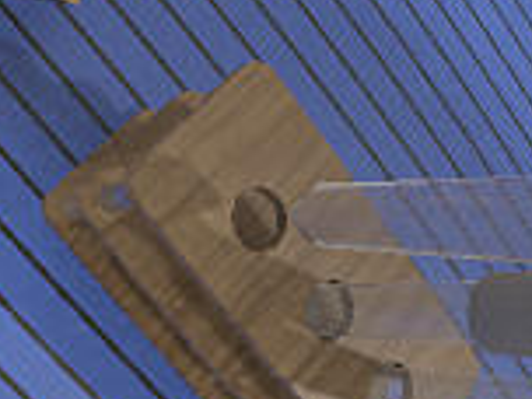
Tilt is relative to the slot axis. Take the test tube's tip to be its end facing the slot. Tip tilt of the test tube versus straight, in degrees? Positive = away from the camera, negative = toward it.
+5°
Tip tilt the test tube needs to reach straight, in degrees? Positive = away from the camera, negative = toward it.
-5°
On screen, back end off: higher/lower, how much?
Lower, 5°
